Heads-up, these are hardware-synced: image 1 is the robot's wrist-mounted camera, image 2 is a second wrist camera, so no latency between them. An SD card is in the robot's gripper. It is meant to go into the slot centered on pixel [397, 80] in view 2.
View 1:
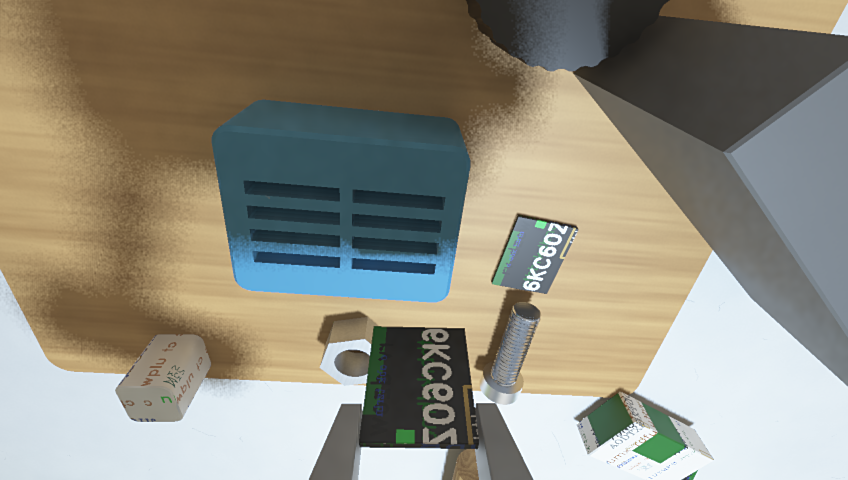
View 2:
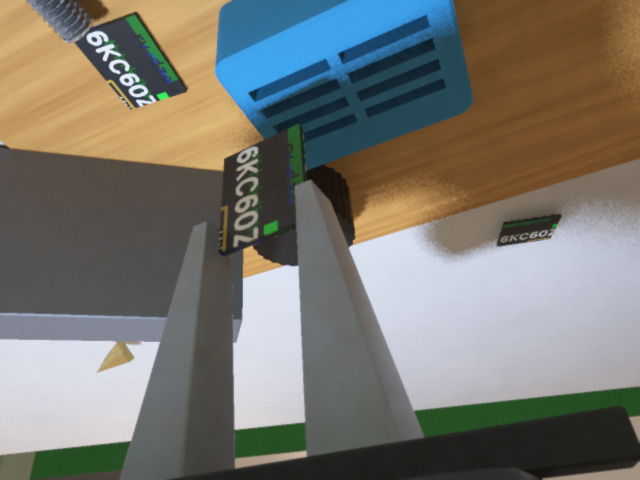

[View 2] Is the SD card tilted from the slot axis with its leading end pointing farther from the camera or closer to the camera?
farther
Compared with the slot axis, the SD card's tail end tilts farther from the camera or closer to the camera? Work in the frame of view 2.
closer
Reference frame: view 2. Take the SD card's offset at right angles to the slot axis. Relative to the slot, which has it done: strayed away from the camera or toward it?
toward
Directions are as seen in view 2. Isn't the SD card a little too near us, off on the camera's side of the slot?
Yes
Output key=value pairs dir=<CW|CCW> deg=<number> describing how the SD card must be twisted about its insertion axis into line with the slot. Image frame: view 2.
dir=CW deg=3.5
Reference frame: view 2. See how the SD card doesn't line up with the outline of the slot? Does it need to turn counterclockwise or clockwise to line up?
clockwise
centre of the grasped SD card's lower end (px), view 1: (419, 329)
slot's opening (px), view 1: (293, 215)
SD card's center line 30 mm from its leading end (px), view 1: (419, 436)
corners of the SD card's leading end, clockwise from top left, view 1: (373, 325), (464, 327), (463, 333), (373, 331)
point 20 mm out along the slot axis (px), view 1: (273, 253)
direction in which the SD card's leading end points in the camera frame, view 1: [-0.01, -0.55, 0.84]
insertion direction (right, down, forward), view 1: [-0.02, -0.52, 0.86]
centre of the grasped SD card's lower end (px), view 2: (262, 143)
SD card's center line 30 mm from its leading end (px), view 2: (262, 232)
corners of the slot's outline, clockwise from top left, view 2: (355, 92), (438, 58), (441, 69), (360, 101)
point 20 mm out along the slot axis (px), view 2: (410, 126)
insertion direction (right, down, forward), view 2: [-0.08, -0.83, 0.55]
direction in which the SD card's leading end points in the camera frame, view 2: [-0.07, -0.81, 0.58]
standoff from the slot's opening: 24.4 mm
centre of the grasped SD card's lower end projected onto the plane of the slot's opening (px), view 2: (261, 84)
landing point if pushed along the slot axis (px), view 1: (418, 275)
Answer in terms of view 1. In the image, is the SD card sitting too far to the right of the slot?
Yes
